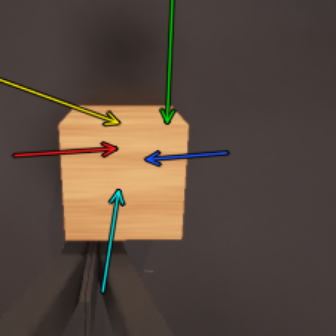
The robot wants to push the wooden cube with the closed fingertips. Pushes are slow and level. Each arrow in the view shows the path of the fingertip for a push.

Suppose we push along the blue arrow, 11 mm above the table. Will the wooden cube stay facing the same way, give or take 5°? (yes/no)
yes
